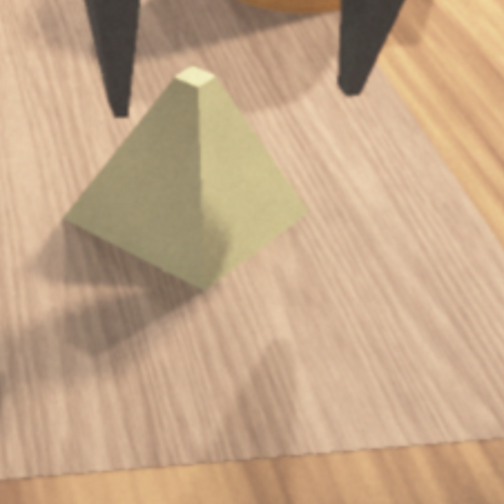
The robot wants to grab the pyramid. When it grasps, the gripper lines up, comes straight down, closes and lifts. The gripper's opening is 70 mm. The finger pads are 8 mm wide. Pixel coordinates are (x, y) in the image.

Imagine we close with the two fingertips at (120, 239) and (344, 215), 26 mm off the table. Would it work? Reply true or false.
false
